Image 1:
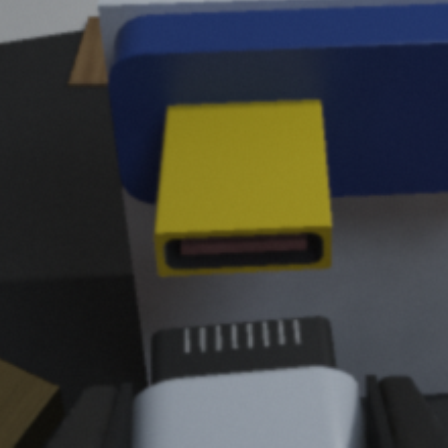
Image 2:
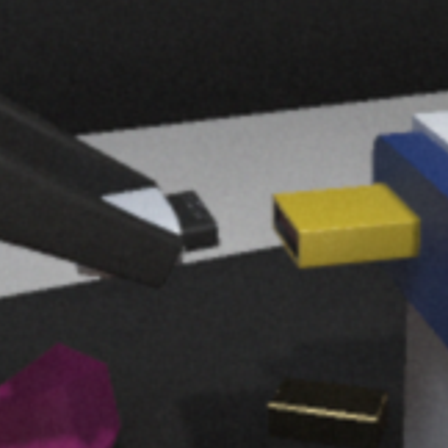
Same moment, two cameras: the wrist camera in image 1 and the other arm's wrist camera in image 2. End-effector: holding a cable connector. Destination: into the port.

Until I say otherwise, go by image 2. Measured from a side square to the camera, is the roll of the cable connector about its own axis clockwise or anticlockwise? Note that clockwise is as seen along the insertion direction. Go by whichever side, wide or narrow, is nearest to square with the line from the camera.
clockwise

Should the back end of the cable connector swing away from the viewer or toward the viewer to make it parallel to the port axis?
away

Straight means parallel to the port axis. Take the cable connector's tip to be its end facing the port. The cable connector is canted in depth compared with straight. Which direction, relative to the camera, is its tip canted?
Away from the camera

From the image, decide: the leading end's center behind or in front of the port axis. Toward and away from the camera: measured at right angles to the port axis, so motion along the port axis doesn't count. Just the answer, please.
in front

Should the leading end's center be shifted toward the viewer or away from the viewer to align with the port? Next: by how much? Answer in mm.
1.9 mm away

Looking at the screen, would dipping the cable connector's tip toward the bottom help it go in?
Yes

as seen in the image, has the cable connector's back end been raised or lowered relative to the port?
it's been lowered.

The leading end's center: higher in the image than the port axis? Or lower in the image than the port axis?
higher

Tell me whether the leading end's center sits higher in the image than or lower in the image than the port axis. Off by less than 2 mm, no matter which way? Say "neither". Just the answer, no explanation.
higher
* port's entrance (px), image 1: (244, 251)
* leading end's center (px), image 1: (241, 336)
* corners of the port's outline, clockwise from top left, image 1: (162, 238), (323, 231), (323, 263), (165, 270)
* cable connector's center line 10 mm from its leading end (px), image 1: (246, 405)
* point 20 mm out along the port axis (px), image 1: (243, 363)
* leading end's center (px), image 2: (206, 217)
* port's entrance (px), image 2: (285, 229)
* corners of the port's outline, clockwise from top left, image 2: (273, 199), (298, 234), (298, 262), (273, 225)
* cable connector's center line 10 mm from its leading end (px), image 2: (165, 224)
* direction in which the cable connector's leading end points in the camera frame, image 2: [0.97, -0.17, 0.18]
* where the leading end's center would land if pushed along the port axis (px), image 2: (285, 210)
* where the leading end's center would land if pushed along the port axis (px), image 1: (242, 227)

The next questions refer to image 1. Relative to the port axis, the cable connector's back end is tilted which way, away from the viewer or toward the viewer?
away

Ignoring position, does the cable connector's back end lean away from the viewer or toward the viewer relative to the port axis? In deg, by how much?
4° away
